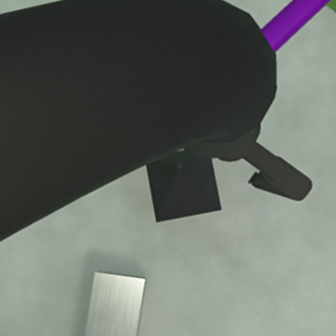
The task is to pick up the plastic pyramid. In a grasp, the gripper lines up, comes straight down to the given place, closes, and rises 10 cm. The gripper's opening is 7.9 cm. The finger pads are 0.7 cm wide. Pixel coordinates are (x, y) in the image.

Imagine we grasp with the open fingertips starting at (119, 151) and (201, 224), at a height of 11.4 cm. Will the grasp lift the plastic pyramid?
No
